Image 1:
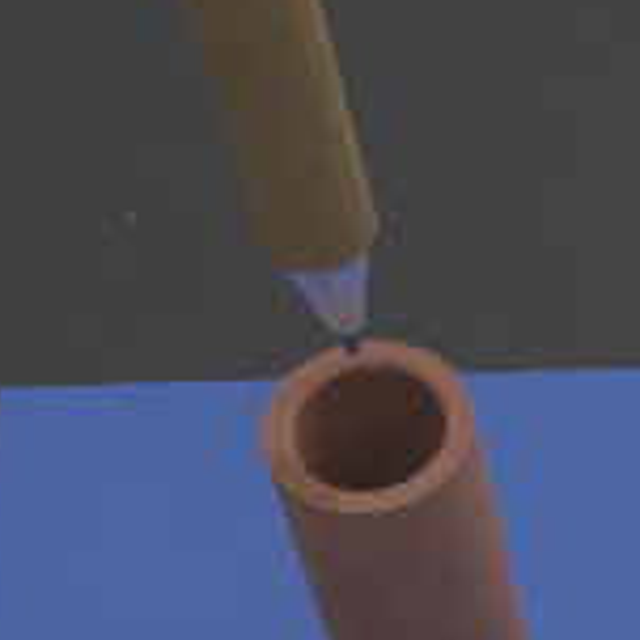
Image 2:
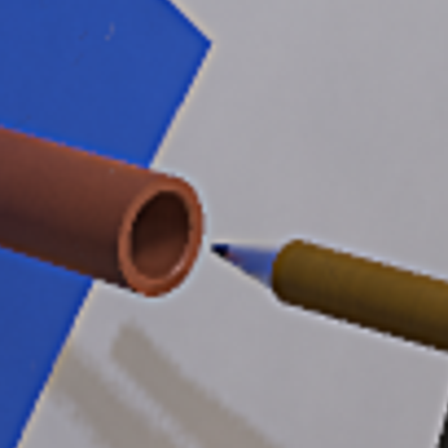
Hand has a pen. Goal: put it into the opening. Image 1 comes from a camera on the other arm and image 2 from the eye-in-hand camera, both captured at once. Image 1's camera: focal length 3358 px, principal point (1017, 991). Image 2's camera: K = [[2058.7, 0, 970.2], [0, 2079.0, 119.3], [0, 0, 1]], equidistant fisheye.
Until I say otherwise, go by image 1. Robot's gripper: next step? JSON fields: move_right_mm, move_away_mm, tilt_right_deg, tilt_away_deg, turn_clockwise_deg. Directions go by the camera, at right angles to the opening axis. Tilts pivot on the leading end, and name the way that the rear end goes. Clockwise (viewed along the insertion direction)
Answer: {"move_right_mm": -0.5, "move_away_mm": 0.3, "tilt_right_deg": 0, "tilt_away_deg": 0, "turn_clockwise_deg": 0}
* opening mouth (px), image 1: (367, 425)
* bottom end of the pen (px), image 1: (354, 352)
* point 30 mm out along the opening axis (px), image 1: (281, 128)
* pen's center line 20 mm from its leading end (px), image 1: (296, 149)
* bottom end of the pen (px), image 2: (213, 248)
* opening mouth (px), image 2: (162, 236)
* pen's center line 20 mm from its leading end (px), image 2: (340, 285)
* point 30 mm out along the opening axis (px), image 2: (349, 293)
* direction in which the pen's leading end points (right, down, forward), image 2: [-0.91, -0.18, 0.37]
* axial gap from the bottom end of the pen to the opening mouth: 8.2 mm
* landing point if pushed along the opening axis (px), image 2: (164, 233)
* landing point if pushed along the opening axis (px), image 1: (375, 427)
